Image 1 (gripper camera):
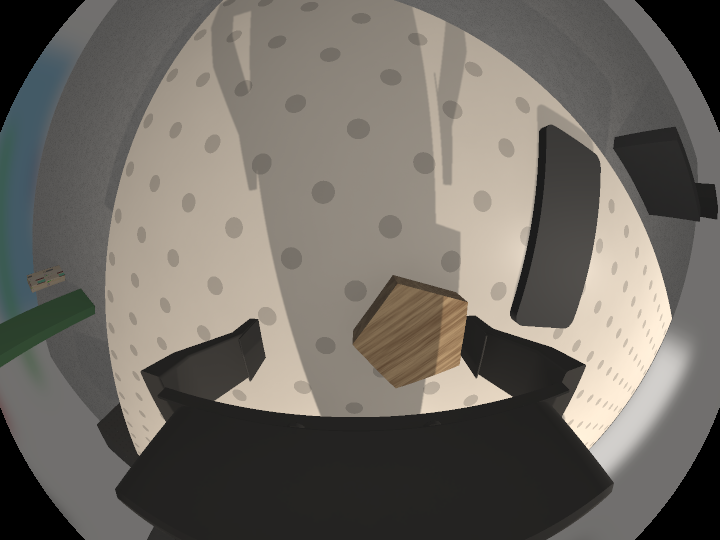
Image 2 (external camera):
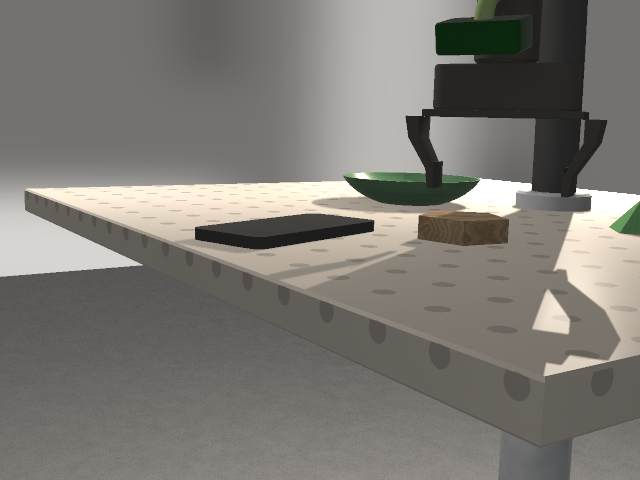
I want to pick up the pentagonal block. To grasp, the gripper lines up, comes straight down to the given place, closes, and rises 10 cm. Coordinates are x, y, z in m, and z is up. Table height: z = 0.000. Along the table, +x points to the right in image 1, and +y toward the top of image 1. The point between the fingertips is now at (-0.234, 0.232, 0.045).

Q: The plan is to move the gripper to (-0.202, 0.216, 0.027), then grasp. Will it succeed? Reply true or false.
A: false
